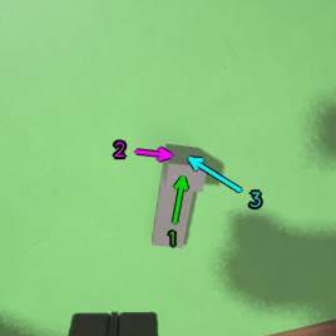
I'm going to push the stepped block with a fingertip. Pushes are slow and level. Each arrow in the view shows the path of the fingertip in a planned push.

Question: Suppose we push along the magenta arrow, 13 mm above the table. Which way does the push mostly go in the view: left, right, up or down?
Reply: right

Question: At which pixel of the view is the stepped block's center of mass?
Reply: (177, 188)

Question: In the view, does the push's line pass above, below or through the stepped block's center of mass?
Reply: Above it

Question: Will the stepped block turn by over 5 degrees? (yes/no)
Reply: yes
